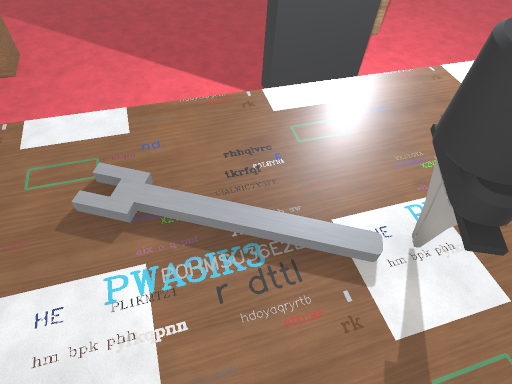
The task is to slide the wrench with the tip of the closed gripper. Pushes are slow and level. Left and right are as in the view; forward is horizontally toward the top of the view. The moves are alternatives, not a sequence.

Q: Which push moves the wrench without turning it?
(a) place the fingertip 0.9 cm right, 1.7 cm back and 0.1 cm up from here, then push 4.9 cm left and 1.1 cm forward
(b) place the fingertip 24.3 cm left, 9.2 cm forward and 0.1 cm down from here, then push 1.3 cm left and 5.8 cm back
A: (a)
